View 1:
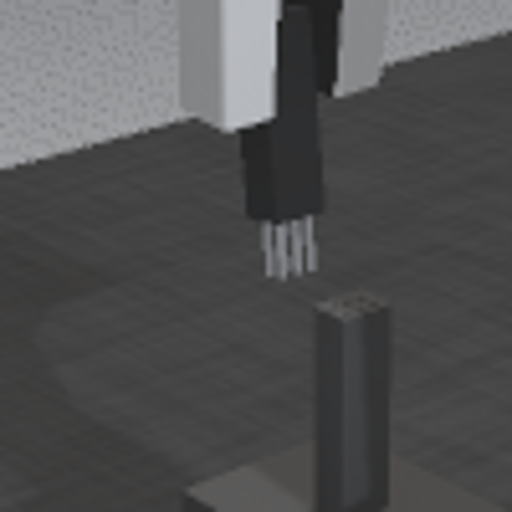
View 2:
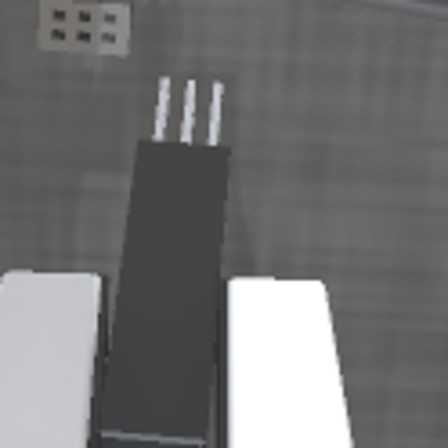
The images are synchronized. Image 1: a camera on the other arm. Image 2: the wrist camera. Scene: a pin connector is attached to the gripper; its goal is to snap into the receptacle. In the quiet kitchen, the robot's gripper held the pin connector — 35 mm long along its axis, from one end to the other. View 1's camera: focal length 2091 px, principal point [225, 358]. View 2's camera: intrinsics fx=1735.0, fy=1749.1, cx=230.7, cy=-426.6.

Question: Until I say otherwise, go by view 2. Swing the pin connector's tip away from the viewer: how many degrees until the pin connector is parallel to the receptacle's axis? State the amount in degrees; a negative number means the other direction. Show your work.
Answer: If it were straight, the pin connector would be seen about 43° from end-on
It's seen about 53° from end-on
Its back end leans 53 - 43 = 10° away from the viewer, so its tip points toward the viewer
Answer: 10
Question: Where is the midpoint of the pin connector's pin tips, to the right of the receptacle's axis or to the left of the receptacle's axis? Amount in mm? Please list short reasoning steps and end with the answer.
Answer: Tip at [191, 91], receptacle at [84, 27]
Gap along the axis ≈ 7.6 mm
Pushed straight in, it lands at [194, 37]
Its miss has a component of 111.0 px to the right
Scale that way ≈ 9.97 px/mm
Offset = 111.0 / 9.97 = 11.1 mm
Answer: right, 11.1 mm
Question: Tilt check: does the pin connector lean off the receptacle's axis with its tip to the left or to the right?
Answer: right
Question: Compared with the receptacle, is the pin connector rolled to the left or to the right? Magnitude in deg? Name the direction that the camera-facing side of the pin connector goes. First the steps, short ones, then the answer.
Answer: Across its tip, its midline runs from [161, 89] to [221, 94]
Matched to the receptacle, that would run from [161, 88] to [221, 94]
So it's rolled about 2° to the left
Answer: left, 2 deg
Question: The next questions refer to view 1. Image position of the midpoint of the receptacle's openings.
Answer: [353, 304]
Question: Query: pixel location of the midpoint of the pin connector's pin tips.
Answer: [291, 273]
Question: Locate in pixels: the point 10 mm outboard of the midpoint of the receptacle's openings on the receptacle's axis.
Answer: [354, 237]
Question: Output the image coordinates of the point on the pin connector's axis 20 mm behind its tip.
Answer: [279, 125]
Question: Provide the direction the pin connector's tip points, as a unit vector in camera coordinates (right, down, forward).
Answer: [0.09, 0.96, 0.27]
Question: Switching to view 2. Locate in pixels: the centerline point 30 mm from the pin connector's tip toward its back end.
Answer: [158, 394]
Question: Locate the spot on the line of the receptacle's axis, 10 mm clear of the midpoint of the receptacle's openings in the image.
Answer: [73, 99]
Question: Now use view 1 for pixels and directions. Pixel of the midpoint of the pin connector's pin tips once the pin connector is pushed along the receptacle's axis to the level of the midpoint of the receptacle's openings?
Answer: [291, 325]
